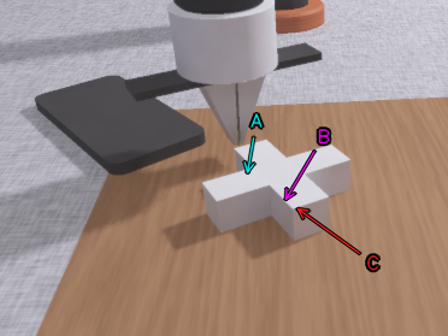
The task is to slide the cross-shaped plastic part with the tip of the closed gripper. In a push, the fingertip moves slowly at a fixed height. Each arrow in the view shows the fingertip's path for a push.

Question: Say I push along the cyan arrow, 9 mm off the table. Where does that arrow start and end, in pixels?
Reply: From (253, 137) to (247, 172)

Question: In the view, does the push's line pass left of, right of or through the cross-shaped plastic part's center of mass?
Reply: Left of it

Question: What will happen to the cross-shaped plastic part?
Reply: It slides, and turns counterclockwise by about 10° (seen from above).
